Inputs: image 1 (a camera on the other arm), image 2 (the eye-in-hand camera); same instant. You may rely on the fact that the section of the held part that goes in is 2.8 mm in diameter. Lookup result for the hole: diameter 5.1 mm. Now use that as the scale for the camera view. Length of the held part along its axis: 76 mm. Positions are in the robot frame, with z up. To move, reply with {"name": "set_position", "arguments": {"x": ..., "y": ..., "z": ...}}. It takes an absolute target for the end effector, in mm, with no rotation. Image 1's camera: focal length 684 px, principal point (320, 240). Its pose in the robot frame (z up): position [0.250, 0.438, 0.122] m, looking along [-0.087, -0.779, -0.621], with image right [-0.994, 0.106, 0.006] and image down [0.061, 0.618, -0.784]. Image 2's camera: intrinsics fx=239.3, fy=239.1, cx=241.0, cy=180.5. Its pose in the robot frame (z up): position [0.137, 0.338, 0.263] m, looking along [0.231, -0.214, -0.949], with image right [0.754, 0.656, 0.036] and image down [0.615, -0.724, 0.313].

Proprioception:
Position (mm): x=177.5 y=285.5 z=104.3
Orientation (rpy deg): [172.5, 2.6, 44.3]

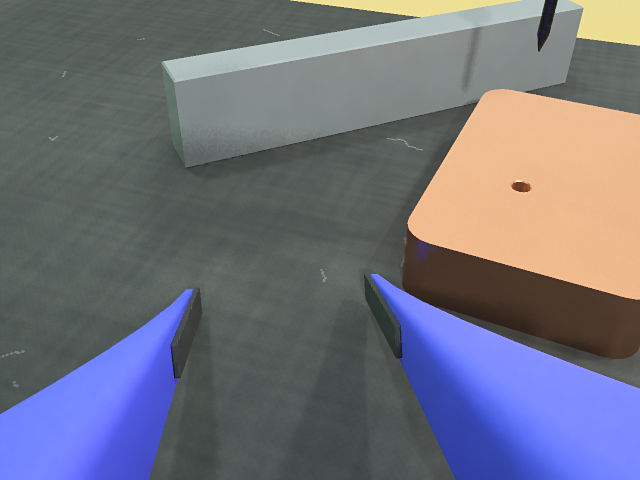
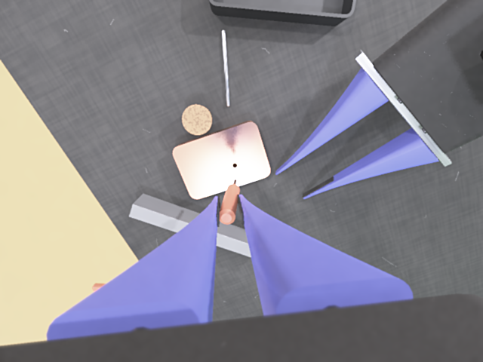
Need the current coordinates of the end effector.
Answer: x=177.5 y=285.5 z=104.3
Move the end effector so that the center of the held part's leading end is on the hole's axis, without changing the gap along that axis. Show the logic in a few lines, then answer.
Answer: Now at x=177.5 y=285.5 z=104.3
Move by x=-2.2 y=2.0 z=0.0
x: 177.5 - 2.2 = 175.3
y: 285.5 + 2.0 = 287.5
z: 104.3 + 0.0 = 104.3
Answer: {"name": "set_position", "arguments": {"x": 175.3, "y": 287.5, "z": 104.3}}
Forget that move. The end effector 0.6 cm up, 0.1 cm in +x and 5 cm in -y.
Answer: {"name": "set_position", "arguments": {"x": 178.5, "y": 235.5, "z": 110.3}}
